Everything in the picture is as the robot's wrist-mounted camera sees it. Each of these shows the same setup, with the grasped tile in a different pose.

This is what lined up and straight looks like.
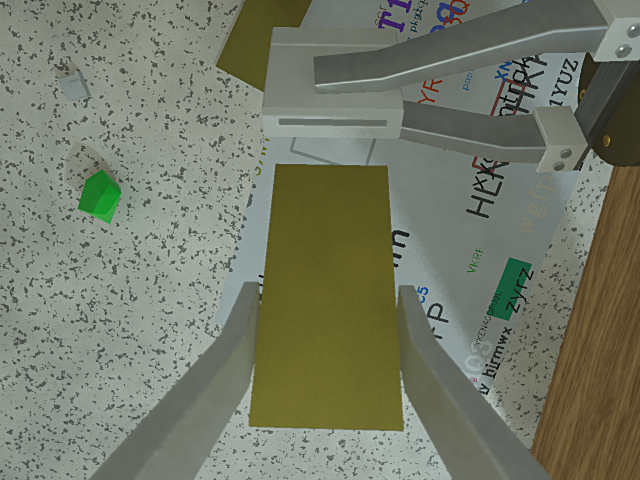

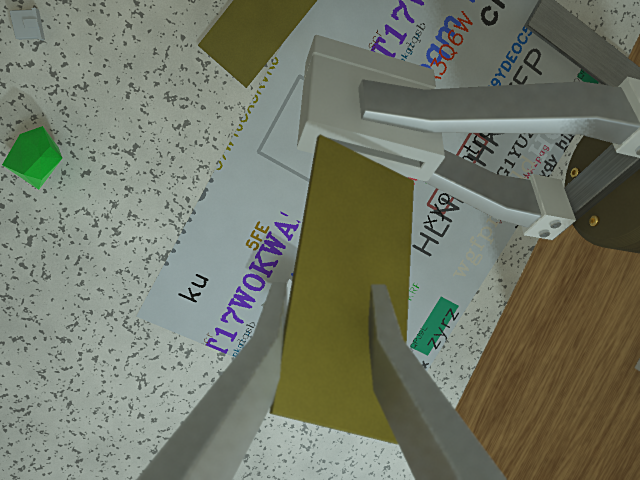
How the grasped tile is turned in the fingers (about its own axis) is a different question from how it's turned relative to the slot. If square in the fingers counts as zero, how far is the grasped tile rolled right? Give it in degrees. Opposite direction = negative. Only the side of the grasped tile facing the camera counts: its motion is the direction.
30
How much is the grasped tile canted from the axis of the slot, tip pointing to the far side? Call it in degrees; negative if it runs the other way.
-4
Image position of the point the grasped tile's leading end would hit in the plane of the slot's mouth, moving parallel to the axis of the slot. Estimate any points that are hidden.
(367, 142)

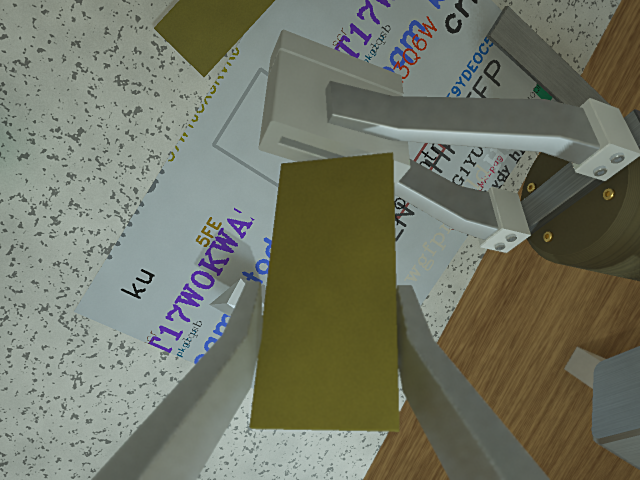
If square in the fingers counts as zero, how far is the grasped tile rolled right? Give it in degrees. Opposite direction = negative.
-12
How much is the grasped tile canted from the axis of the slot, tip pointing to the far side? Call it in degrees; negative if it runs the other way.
-4
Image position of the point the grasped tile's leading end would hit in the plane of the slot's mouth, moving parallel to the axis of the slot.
(336, 157)

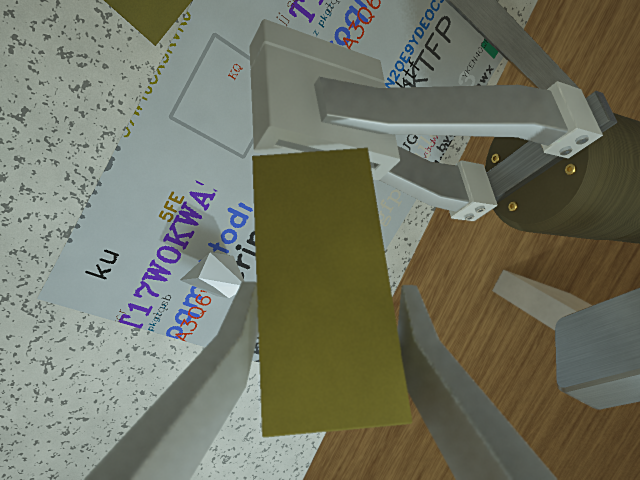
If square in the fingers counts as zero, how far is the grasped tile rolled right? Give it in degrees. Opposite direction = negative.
0
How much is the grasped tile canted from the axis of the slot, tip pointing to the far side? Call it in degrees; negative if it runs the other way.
0
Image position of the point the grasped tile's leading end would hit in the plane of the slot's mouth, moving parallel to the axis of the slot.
(309, 146)

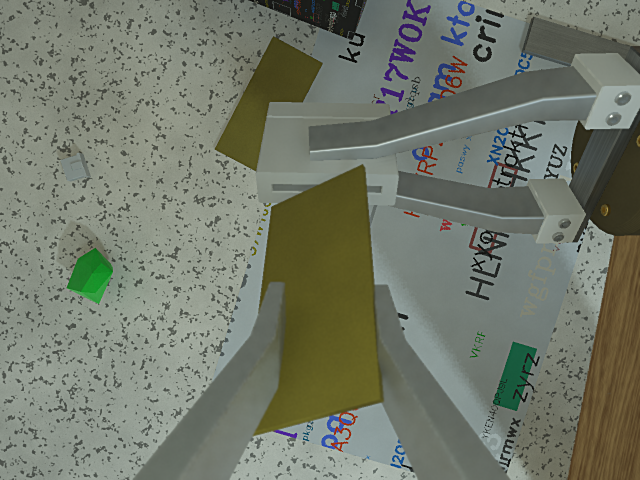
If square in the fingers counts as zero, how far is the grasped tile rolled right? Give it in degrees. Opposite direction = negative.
-31
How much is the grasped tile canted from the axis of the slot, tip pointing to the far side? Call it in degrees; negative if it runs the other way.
0
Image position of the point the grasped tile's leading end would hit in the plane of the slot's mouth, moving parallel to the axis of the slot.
(316, 185)
